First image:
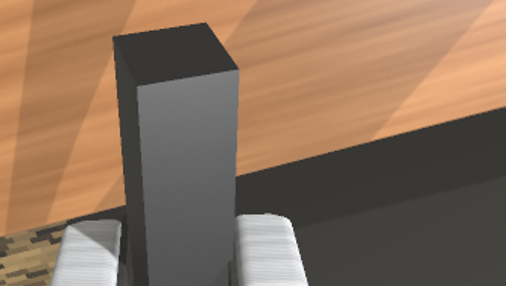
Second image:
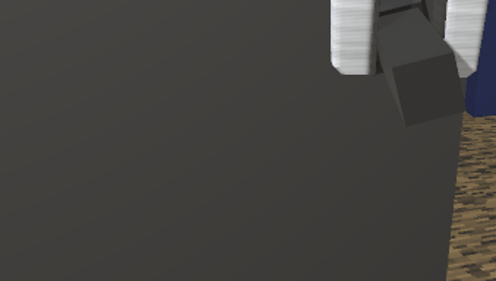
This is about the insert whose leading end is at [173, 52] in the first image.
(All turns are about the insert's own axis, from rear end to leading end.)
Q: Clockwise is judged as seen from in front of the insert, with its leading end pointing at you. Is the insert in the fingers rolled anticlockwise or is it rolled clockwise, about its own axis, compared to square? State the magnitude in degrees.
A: Anticlockwise, 17°

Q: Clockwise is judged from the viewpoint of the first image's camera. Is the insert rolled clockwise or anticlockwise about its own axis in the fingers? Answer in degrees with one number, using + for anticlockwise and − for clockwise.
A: 17

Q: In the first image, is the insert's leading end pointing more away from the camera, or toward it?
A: Toward
